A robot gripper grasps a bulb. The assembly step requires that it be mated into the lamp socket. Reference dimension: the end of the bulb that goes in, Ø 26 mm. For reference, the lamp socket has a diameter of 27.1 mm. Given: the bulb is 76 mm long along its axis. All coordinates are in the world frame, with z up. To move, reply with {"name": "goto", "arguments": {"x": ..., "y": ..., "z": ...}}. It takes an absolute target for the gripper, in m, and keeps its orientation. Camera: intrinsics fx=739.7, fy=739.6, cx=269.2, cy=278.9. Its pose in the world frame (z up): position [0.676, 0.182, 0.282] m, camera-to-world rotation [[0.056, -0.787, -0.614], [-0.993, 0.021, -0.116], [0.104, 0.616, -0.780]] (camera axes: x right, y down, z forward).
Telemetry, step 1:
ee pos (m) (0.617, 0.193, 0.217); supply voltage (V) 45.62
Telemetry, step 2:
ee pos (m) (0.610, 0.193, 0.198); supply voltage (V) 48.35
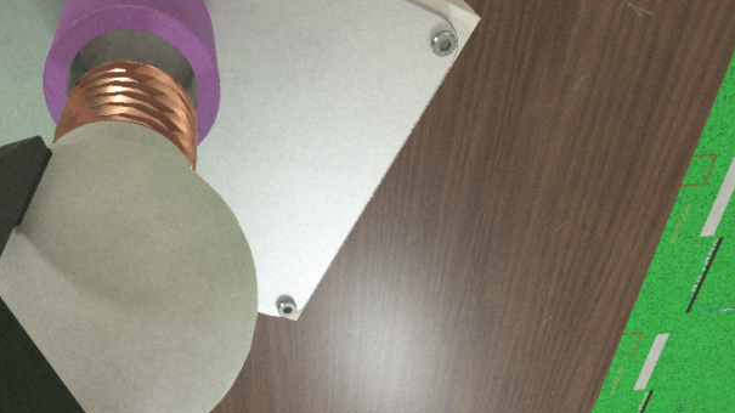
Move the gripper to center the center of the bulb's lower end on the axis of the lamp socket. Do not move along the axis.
{"name": "goto", "arguments": {"x": 0.610, "y": 0.193, "z": 0.198}}
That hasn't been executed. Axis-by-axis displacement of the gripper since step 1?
(-0.007, 0.000, -0.019)
